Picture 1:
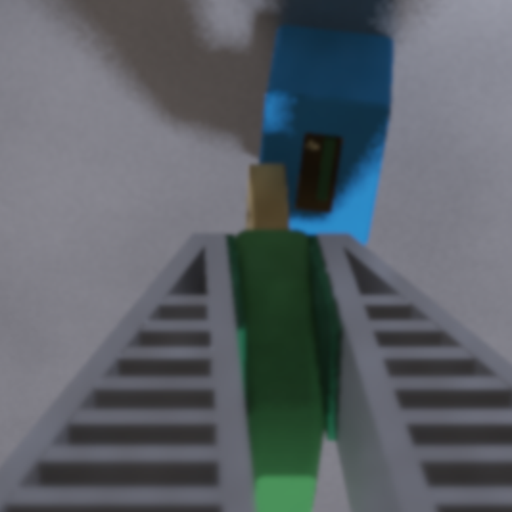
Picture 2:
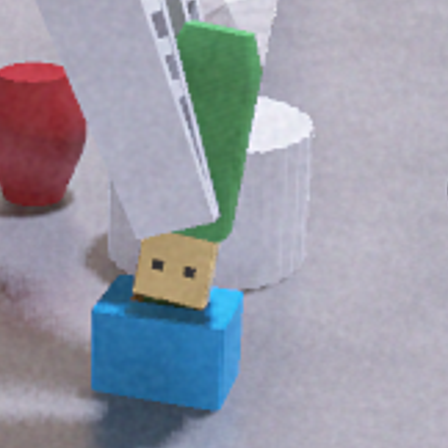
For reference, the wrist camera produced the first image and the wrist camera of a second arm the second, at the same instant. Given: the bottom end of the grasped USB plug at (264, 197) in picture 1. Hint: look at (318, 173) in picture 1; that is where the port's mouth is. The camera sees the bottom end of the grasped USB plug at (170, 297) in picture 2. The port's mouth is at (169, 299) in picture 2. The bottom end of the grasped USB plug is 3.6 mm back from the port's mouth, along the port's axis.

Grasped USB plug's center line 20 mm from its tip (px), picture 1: (272, 319)
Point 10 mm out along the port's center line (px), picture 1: (312, 223)
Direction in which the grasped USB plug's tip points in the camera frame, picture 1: [0.00, -0.76, 0.66]
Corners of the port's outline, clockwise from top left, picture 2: (138, 288), (208, 298), (200, 311), (129, 300)
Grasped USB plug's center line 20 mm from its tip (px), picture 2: (192, 181)
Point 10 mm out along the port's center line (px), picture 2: (170, 245)
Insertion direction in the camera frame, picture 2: [-0.02, 0.95, 0.33]
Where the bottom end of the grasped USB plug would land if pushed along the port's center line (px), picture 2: (169, 317)
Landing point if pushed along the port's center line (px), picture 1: (267, 180)
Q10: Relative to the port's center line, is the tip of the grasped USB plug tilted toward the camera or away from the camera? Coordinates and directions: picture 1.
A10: Toward
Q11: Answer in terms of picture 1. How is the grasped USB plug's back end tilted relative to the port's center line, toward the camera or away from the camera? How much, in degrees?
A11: 6° away
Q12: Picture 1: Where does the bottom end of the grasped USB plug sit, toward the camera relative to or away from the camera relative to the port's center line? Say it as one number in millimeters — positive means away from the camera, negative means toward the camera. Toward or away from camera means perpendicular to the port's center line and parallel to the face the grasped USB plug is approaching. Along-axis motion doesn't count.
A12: 2.0
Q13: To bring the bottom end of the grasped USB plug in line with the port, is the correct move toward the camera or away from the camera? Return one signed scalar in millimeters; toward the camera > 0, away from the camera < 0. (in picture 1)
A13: 2.0
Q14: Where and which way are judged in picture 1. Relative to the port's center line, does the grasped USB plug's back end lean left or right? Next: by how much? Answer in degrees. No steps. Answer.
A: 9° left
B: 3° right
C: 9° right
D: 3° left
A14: C
